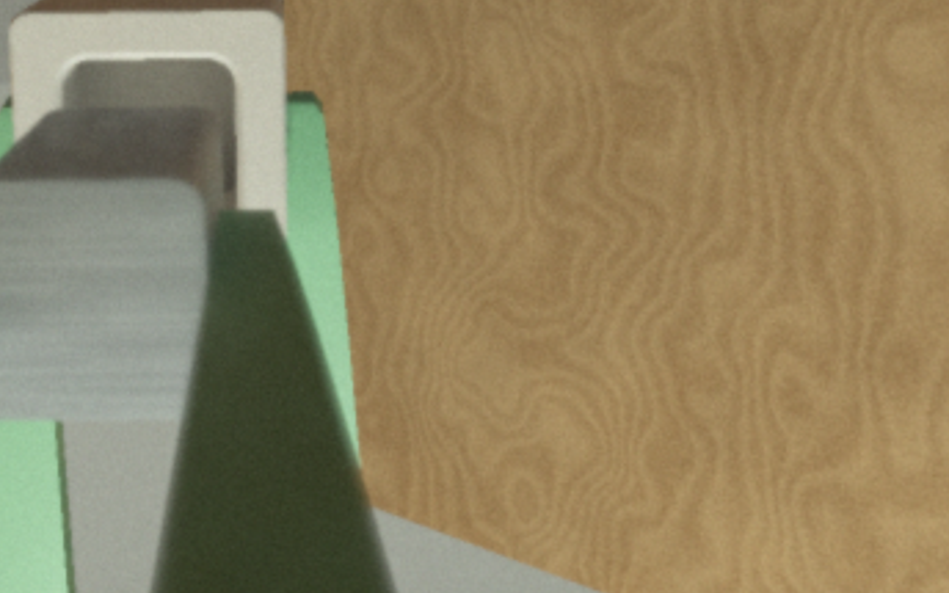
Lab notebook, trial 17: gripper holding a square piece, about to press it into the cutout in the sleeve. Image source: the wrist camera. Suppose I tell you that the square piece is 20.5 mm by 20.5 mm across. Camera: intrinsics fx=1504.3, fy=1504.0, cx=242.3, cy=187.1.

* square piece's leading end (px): (130, 199)
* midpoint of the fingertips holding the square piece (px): (116, 237)
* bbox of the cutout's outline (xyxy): [59, 58, 238, 230]
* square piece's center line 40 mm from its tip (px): (88, 292)
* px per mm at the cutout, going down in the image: 7.6
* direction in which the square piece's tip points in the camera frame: [0.02, -0.19, 0.98]
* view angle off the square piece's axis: 12.5°
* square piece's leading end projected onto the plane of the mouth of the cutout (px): (151, 149)
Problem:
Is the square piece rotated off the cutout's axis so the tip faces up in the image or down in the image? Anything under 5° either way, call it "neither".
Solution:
neither
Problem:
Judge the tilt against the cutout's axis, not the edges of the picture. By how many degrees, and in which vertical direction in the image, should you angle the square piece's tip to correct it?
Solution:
2.0° up
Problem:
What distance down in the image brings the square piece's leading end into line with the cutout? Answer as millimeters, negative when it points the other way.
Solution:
-1
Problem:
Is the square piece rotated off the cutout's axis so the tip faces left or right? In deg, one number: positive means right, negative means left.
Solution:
-0.4
